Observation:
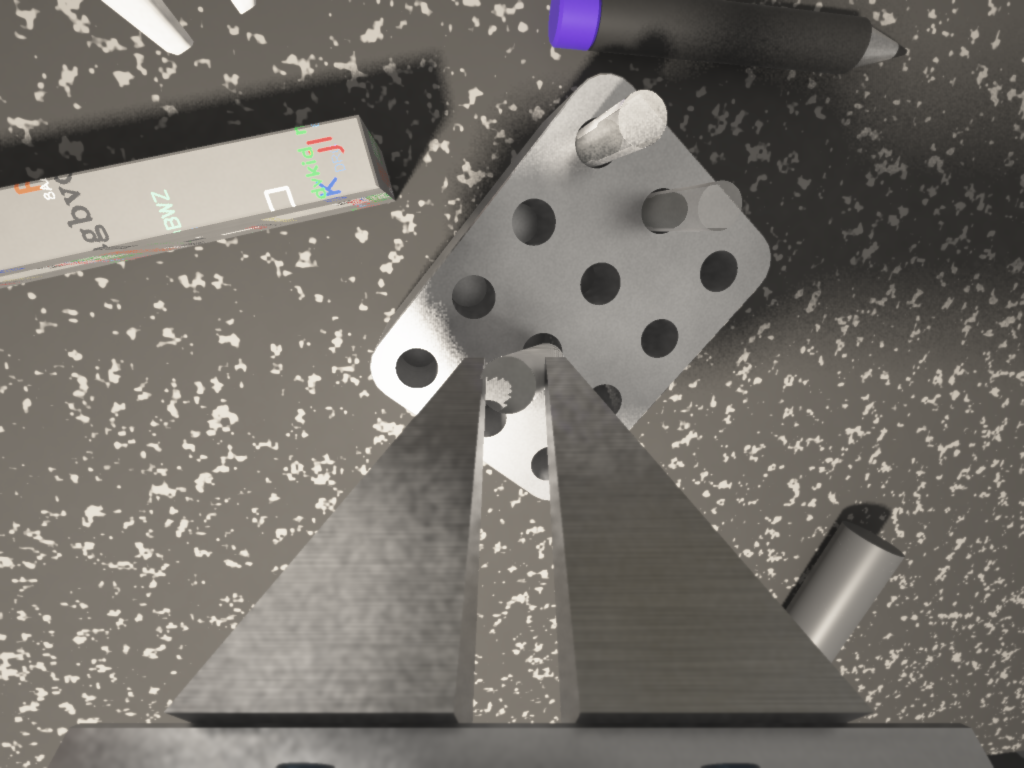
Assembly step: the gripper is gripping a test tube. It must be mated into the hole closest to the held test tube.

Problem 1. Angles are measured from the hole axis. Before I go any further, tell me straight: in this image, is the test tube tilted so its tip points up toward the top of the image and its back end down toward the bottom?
No
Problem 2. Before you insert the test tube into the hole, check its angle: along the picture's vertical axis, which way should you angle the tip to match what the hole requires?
Up
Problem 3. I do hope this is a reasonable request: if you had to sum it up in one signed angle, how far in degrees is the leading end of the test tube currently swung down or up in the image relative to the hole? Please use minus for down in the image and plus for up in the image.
-10°
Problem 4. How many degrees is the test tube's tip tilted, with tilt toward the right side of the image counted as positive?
21°
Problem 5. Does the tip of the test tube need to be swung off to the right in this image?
No.
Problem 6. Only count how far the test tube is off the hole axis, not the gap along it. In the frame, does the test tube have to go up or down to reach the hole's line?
It has to go up in the frame.
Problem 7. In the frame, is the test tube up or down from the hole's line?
It's down from the line in the frame.
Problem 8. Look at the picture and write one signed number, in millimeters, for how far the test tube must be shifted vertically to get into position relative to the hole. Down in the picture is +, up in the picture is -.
-1.6 mm
